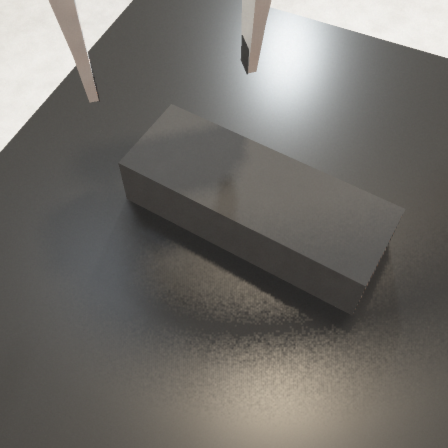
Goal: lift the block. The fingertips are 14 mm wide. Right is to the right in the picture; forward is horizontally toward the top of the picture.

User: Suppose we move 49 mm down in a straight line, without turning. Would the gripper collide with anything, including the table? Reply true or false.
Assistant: false
